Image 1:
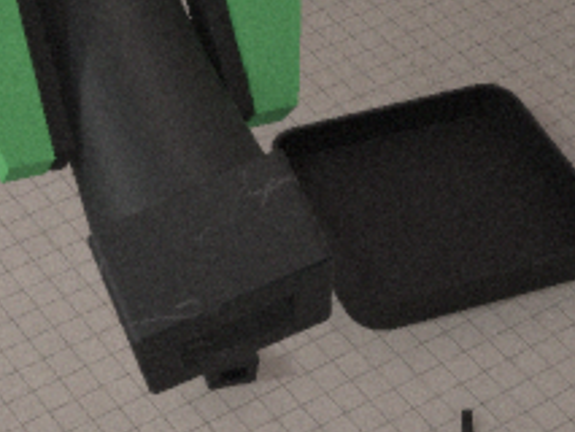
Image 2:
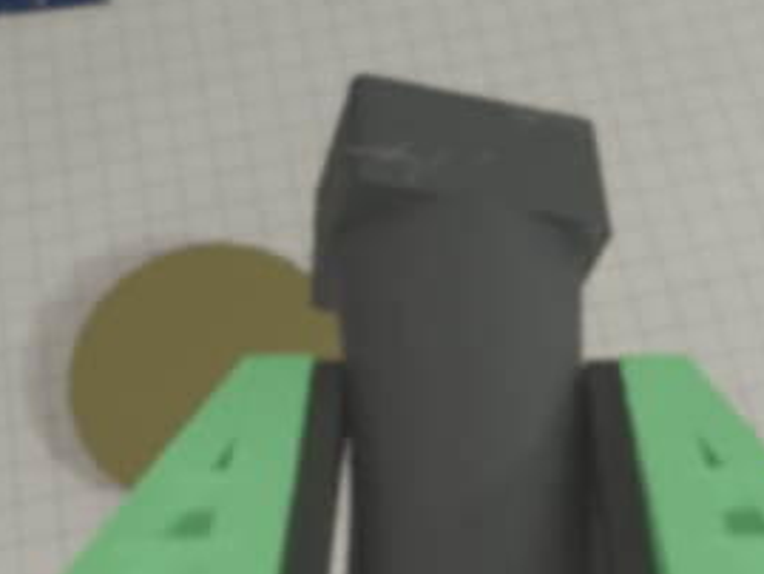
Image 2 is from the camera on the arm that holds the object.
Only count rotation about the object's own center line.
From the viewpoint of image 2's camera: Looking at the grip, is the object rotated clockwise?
yes

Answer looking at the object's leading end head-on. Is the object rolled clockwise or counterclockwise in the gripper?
counterclockwise

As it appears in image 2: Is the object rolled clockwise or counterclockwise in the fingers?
clockwise

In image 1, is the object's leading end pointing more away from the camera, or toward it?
toward

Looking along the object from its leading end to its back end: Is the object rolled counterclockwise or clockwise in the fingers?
counterclockwise
